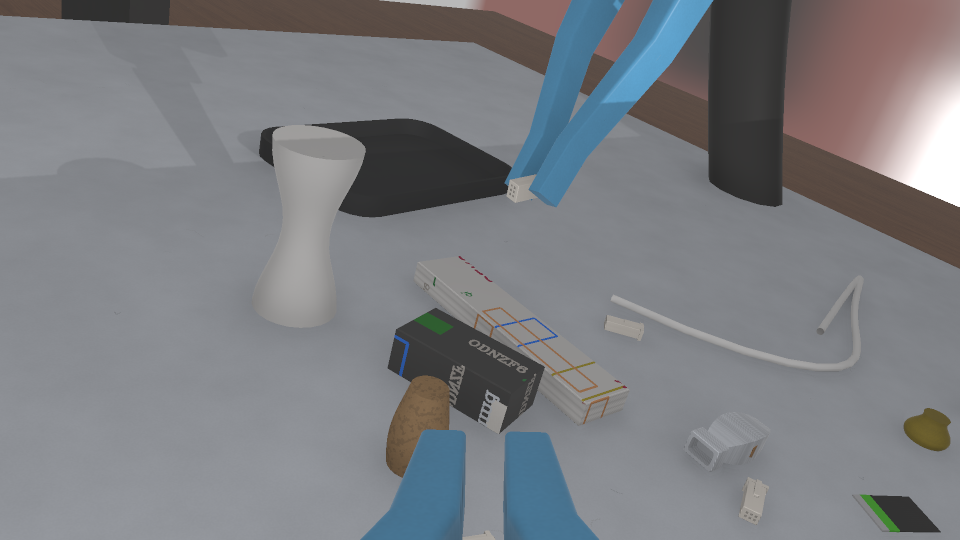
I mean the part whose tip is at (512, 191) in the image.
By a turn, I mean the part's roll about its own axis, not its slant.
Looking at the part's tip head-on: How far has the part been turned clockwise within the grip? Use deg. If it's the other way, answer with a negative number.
17

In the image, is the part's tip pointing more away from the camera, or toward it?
Toward

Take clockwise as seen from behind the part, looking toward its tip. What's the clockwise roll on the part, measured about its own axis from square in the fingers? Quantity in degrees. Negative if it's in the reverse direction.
-17

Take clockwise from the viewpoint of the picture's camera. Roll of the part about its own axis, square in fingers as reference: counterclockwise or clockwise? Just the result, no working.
Clockwise

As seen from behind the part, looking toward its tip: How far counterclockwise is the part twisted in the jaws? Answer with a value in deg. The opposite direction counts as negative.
17
